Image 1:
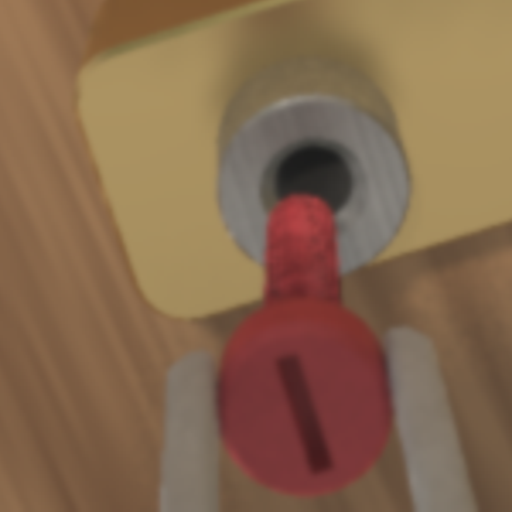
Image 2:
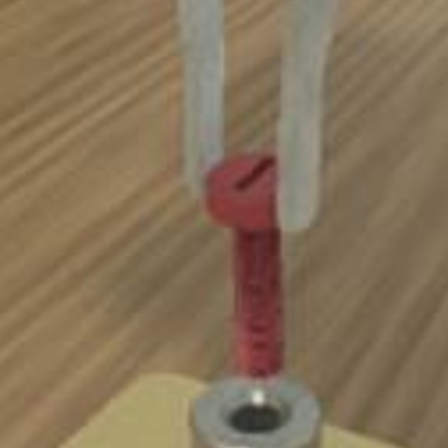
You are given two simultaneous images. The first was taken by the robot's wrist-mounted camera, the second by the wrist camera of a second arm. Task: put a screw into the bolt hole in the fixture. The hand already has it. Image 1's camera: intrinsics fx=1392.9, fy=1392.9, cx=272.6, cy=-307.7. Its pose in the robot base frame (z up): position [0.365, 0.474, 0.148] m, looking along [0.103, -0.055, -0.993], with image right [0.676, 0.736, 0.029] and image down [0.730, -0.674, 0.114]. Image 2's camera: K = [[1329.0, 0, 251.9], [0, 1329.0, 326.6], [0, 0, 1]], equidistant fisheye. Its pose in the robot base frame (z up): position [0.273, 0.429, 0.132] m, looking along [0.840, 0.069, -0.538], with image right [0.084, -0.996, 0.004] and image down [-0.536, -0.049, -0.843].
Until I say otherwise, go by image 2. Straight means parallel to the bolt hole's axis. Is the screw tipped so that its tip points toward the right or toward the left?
Its tip points toward the right.
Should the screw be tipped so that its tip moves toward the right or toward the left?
Its tip should move toward the left.
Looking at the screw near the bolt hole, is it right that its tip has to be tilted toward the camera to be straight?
Yes
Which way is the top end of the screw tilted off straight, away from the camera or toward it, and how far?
Toward the camera, 4.9 degrees
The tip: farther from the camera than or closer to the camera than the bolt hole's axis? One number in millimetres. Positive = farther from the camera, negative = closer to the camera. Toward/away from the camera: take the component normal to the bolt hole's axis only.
-1.7
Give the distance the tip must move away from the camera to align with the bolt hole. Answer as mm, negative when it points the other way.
1.7
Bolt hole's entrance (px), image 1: [314, 190]
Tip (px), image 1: [301, 228]
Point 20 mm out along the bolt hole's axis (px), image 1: [329, 314]
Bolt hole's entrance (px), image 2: [255, 411]
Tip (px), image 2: [260, 366]
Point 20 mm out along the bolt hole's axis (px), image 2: [256, 280]
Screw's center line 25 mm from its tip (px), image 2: [255, 198]
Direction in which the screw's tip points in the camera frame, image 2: [0.03, 0.79, 0.61]
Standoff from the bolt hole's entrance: 8.3 mm
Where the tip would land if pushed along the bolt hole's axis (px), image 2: [260, 419]
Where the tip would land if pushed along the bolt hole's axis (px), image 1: [296, 182]
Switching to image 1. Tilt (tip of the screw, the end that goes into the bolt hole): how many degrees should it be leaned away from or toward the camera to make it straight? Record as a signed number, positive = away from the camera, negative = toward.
-4.9°
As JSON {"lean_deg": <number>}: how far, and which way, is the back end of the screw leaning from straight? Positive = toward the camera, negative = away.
{"lean_deg": 4.9}
